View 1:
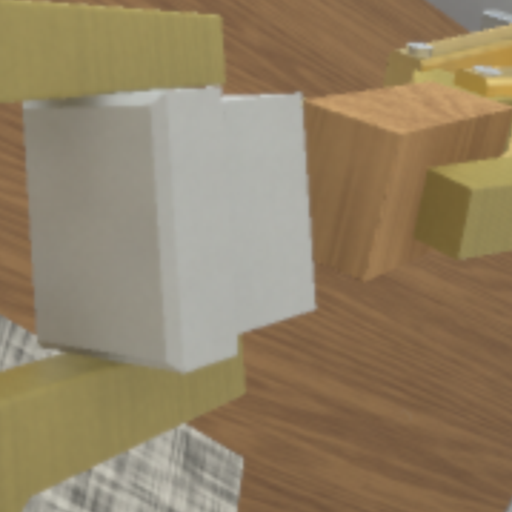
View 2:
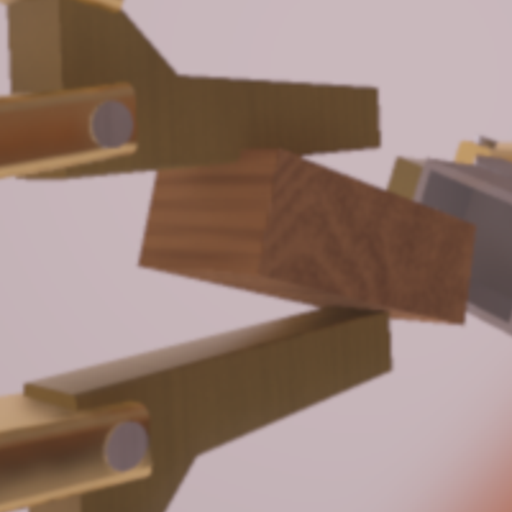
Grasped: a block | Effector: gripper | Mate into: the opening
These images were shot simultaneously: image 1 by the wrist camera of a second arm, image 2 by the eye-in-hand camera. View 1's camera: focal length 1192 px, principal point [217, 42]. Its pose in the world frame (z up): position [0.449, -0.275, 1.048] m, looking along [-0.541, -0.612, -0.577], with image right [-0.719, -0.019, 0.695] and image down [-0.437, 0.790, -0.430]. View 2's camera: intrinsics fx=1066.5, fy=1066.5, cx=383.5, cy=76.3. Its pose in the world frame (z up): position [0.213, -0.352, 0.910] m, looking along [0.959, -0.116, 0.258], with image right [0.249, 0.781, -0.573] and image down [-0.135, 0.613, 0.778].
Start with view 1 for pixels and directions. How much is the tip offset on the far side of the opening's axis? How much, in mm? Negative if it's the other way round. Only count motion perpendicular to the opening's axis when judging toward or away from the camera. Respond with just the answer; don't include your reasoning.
-4.2
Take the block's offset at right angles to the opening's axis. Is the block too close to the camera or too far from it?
Too close
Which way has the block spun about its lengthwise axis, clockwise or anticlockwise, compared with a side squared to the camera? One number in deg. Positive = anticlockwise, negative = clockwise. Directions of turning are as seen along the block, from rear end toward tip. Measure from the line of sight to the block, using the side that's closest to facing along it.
+33.9
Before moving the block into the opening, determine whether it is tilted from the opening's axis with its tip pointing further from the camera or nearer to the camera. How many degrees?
Nearer, 9.4°
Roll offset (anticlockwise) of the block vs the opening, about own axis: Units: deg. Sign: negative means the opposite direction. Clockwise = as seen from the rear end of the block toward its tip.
+19.4
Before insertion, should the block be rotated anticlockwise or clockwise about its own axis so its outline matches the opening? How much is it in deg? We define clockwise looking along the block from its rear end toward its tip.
Clockwise, 19.4°
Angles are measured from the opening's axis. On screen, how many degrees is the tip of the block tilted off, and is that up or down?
2.2°, down
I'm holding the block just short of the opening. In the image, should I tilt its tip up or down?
Up
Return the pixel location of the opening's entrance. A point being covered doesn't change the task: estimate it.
[244, 198]
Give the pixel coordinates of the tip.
[333, 189]
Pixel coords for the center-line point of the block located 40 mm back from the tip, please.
[454, 154]
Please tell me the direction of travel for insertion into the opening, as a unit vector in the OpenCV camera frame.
[-0.67, 0.03, -0.74]
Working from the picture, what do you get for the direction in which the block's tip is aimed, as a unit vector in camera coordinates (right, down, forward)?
[-0.54, 0.03, -0.84]
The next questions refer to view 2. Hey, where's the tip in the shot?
[413, 271]
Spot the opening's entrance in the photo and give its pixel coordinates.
[468, 243]
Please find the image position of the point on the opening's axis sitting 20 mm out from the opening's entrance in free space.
[382, 239]
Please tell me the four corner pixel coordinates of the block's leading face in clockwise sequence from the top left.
[366, 222], [476, 225], [465, 326], [353, 315]
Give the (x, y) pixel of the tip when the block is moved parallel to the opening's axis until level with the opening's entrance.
[460, 272]
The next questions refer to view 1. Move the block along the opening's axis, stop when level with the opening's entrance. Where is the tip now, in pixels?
[273, 202]
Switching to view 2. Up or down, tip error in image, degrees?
Down 9.2°
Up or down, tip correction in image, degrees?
Up 9.2°
